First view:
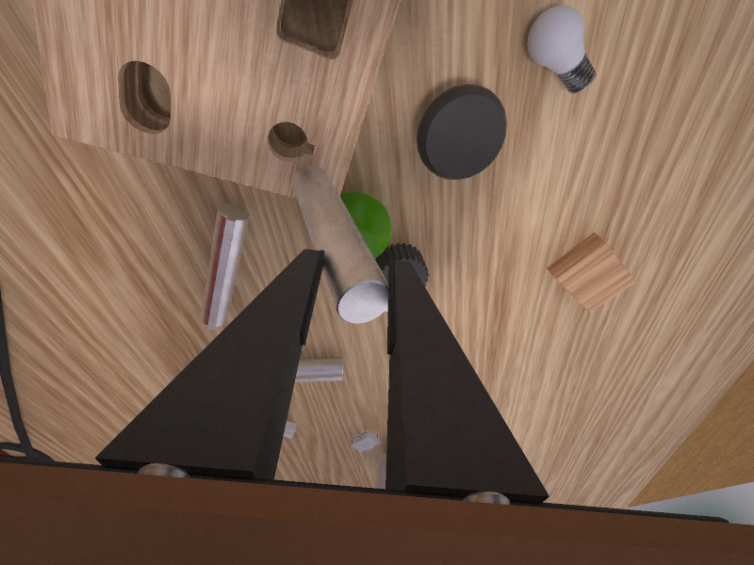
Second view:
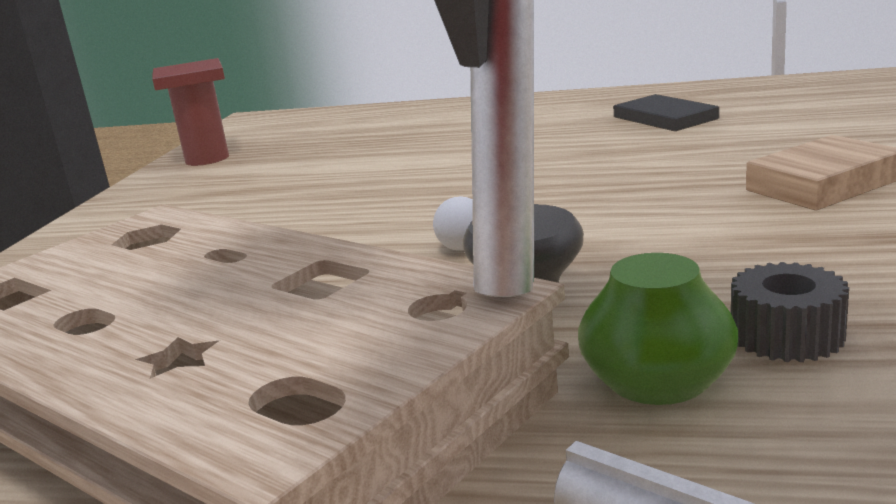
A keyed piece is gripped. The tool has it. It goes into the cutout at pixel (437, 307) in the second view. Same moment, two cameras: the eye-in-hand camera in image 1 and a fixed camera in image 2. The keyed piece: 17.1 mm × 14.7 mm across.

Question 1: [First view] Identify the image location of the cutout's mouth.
x=287, y=142
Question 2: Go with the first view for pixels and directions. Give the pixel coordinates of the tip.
x=310, y=182
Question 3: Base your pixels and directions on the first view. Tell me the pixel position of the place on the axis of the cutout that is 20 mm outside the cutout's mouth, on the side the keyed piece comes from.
x=284, y=161
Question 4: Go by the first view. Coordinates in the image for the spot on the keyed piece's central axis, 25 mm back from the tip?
x=323, y=212
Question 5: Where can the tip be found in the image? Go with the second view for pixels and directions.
x=503, y=289
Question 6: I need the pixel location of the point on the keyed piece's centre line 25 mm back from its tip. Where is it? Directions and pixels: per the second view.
x=502, y=190
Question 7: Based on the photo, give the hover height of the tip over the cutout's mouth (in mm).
2
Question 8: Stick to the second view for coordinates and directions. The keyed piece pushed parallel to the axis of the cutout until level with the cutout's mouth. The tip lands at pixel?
x=503, y=297
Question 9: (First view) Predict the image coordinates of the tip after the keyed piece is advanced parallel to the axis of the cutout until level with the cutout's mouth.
x=310, y=180
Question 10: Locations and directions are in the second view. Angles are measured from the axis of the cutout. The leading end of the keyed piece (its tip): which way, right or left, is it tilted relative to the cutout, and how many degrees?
Left, 5°
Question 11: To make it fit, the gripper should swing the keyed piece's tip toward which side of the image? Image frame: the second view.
Right
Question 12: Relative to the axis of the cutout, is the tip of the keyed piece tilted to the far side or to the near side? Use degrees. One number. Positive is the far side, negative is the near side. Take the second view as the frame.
-10
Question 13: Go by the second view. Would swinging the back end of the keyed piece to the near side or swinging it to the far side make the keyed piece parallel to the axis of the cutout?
near side
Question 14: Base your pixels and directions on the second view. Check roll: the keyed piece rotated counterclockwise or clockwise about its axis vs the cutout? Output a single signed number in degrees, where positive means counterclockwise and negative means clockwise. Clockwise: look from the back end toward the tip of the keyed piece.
-6
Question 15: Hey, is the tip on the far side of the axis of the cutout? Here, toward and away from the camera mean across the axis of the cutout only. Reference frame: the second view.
yes
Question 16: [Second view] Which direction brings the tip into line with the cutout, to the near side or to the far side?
near side
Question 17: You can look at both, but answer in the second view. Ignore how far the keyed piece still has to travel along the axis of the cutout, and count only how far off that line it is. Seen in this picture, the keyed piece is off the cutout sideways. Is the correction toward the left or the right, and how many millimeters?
Toward the left, 17 mm
